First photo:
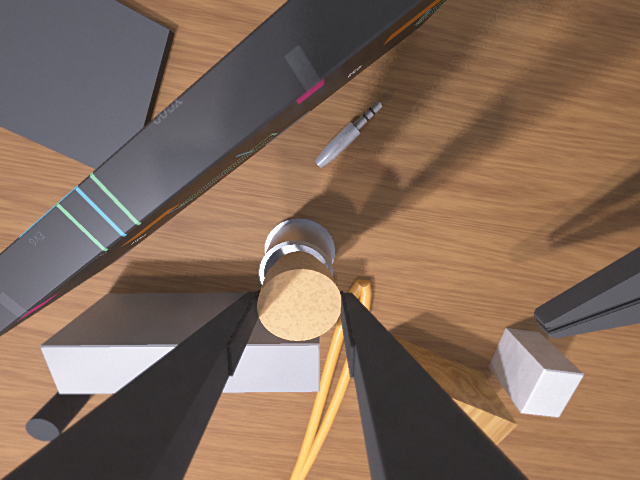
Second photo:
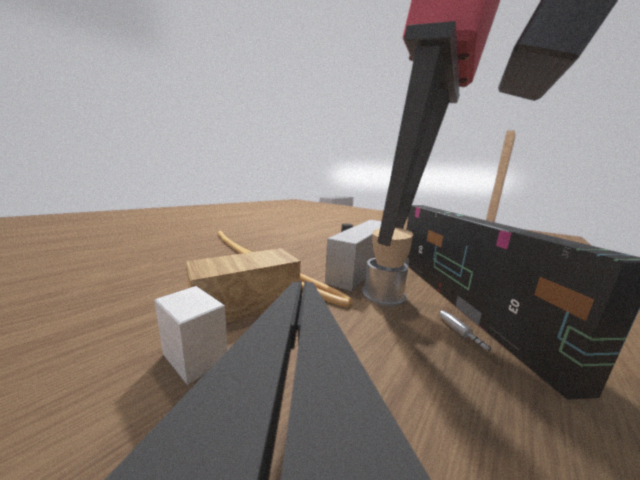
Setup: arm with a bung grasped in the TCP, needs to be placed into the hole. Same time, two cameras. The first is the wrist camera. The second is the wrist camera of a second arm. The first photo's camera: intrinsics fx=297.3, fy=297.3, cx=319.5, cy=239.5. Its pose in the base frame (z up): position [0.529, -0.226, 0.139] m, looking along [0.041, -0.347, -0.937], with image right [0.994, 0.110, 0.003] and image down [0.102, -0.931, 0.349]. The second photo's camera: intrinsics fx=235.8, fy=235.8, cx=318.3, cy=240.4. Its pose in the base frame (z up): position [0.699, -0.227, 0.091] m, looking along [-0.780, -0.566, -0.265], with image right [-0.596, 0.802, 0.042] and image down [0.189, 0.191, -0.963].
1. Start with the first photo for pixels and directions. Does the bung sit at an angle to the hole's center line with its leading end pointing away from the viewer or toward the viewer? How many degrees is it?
0.6 degrees toward
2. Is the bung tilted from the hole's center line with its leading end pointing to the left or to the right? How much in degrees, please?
5.8 degrees left
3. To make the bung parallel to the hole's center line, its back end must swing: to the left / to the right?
left
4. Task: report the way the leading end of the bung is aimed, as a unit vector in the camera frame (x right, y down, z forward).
[-0.10, -0.37, 0.92]
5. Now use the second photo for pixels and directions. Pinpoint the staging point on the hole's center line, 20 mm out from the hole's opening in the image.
[390, 239]
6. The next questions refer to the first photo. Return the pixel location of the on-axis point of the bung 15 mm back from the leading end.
[299, 293]
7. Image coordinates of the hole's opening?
[296, 274]
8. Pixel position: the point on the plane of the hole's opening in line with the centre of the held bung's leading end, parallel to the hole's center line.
[298, 270]
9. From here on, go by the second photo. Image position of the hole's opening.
[387, 264]
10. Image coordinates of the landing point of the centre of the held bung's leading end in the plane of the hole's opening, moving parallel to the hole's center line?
[389, 265]
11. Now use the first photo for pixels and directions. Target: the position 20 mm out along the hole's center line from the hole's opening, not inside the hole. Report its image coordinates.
[292, 300]
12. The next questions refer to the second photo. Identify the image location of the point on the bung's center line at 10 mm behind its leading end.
[390, 249]
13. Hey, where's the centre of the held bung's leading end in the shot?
[390, 261]
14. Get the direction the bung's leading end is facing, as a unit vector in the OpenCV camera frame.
[0.03, 0.94, 0.33]
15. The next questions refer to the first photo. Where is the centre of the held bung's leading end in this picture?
[297, 273]
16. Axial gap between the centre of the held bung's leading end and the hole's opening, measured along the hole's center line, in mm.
2.7 mm
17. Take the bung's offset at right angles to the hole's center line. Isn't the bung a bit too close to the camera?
Yes
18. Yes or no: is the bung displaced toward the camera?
Yes
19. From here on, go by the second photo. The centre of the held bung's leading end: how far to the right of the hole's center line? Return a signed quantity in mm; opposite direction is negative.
1.7
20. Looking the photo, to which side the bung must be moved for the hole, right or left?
Left
